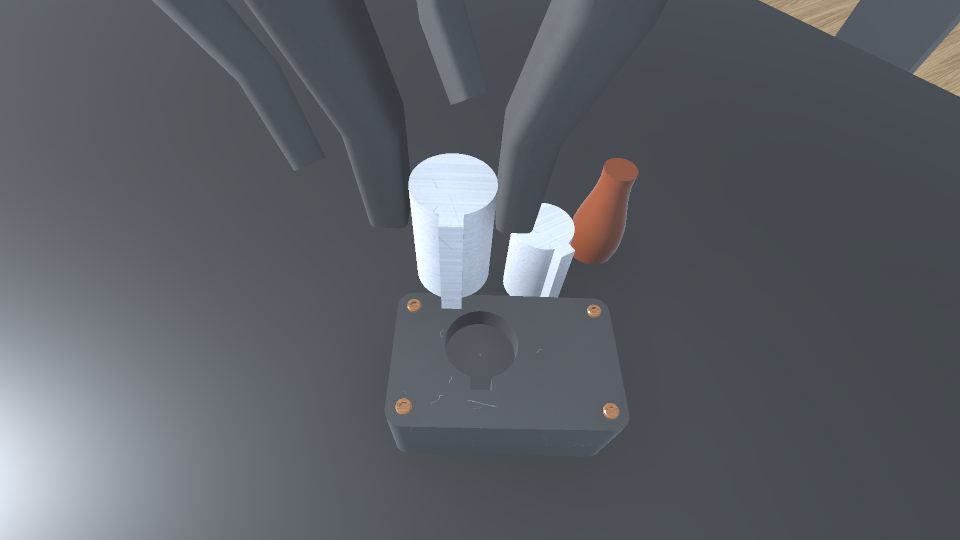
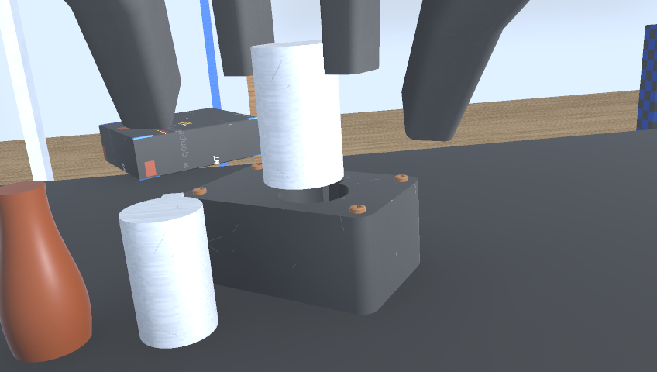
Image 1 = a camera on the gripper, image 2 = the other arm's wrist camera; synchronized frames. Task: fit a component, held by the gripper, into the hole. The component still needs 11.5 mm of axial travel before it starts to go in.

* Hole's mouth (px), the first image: (481, 343)
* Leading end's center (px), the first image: (453, 268)
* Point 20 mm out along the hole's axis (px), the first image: (485, 311)
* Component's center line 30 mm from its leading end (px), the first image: (453, 203)
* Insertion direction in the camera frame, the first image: [-0.05, 0.58, 0.81]
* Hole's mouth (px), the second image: (313, 192)
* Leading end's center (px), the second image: (303, 177)
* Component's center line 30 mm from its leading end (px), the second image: (295, 72)
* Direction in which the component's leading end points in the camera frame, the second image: [0.06, 0.95, 0.29]
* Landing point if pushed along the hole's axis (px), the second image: (306, 215)
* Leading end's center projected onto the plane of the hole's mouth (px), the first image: (453, 287)
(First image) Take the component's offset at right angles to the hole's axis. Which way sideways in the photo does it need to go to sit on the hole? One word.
right
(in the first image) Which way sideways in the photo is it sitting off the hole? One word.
left
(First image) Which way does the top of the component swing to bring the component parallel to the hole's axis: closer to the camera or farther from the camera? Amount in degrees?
0 deg
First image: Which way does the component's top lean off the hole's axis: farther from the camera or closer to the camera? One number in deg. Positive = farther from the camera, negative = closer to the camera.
0
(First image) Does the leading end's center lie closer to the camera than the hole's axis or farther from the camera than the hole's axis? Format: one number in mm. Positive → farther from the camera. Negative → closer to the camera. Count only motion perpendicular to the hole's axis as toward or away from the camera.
20.5
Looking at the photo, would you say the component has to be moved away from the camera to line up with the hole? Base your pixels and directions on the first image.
No
